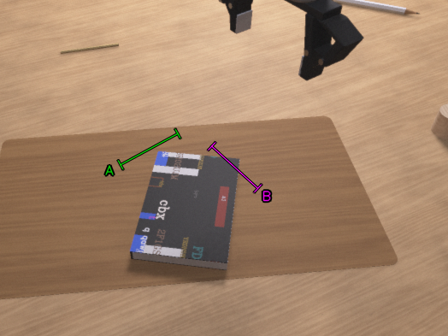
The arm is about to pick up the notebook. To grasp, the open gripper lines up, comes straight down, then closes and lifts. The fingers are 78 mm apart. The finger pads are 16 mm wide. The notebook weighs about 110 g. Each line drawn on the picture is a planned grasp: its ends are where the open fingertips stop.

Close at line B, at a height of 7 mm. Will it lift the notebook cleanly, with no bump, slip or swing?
No
